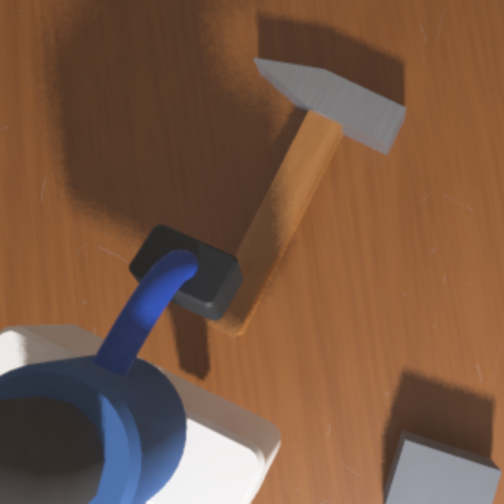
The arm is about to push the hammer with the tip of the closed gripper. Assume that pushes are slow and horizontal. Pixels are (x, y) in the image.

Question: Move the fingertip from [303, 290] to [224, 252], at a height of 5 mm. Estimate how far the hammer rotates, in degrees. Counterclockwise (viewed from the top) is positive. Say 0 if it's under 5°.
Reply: -21
